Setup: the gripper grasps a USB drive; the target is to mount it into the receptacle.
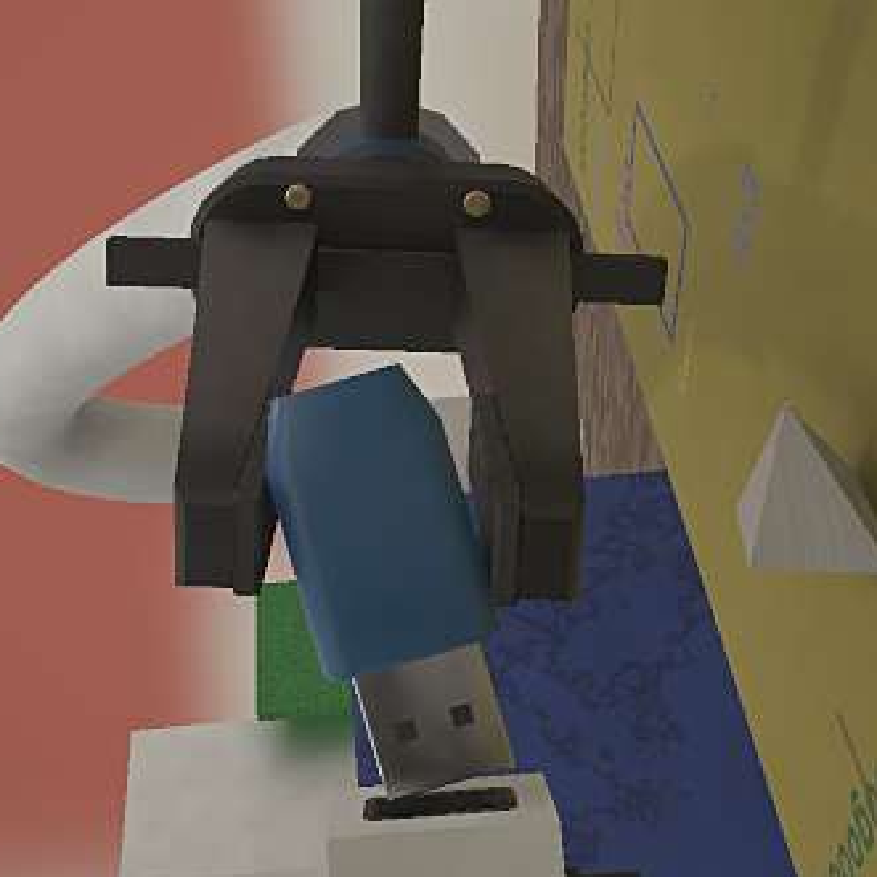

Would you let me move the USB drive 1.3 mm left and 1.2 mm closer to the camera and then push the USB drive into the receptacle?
Not yet. Tilt the USB drive's tail end 11.1° right, pivoting on its tip. Then make that move, and guide it straight in.

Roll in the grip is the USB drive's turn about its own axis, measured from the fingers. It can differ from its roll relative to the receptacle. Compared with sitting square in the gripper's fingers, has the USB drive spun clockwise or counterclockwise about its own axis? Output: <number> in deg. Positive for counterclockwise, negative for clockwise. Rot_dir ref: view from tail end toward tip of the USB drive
-1.2

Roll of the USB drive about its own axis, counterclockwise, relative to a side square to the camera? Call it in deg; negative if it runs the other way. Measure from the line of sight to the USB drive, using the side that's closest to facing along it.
-2.8
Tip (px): [451, 777]
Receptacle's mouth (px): [439, 803]
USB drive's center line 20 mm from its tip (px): [389, 566]
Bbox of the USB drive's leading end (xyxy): [388, 751, 516, 803]
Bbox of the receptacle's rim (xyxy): [371, 789, 509, 818]
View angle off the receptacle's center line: 71.2°
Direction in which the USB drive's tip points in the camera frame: [0.28, 0.96, -0.05]
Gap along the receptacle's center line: 1.9 mm
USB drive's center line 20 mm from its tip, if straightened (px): [430, 559]
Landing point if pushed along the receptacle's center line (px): [453, 797]
